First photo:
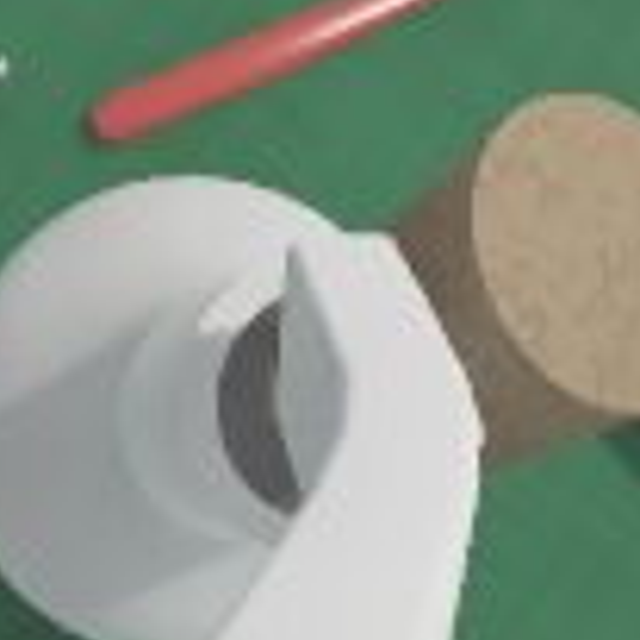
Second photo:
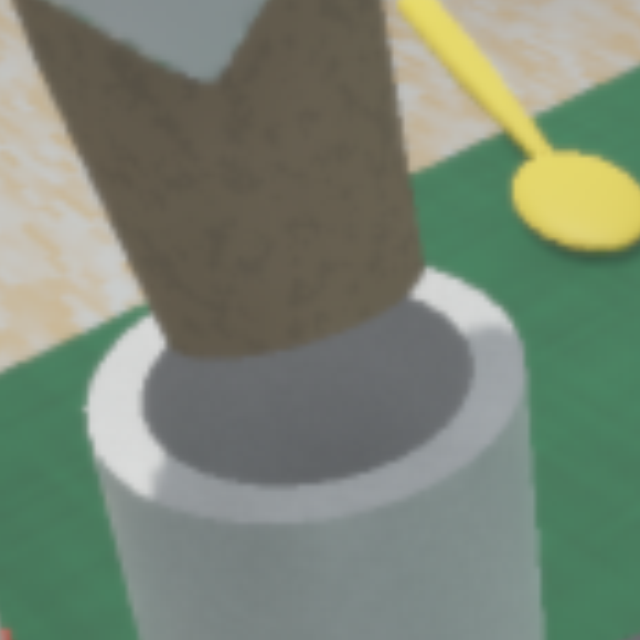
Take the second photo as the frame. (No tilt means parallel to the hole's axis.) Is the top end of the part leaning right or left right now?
Left

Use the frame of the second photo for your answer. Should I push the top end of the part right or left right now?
Right

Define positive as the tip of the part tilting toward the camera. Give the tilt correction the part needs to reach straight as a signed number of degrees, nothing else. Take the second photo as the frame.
-15

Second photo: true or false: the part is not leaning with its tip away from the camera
true
